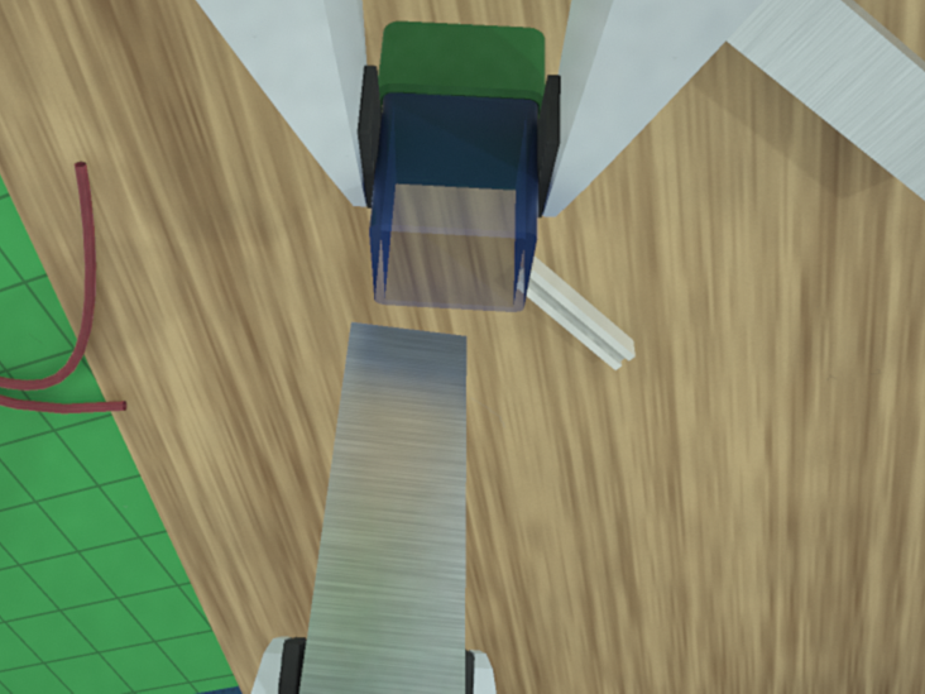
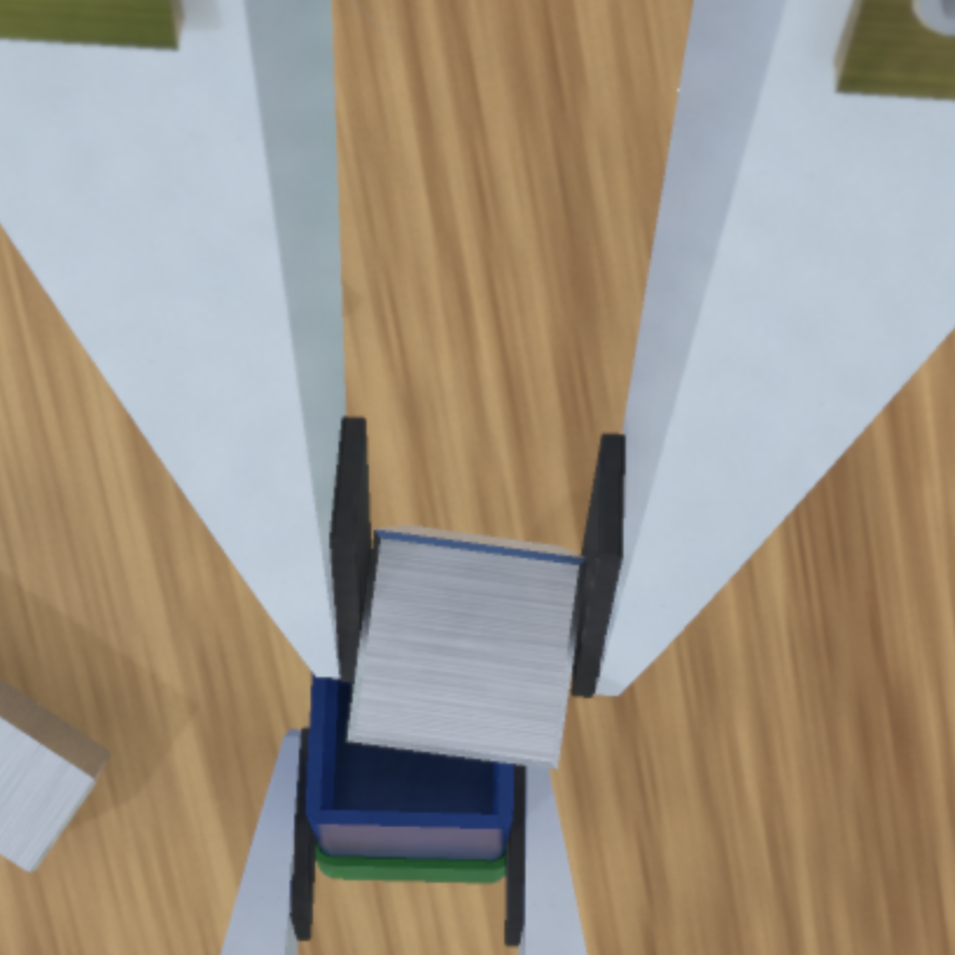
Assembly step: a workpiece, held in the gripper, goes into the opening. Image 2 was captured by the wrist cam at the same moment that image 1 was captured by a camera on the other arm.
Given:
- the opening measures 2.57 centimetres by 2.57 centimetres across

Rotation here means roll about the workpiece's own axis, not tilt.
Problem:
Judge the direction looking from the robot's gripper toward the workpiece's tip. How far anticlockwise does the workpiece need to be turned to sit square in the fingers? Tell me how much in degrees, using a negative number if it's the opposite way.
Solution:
4

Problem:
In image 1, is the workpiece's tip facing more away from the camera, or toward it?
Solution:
Away

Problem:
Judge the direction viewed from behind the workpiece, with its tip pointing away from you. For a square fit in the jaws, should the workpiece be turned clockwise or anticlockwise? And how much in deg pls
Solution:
4° anticlockwise

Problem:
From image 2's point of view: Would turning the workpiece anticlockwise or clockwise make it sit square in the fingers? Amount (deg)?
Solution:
4° anticlockwise

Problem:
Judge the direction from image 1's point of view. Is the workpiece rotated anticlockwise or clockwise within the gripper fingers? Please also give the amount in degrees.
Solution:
4° clockwise
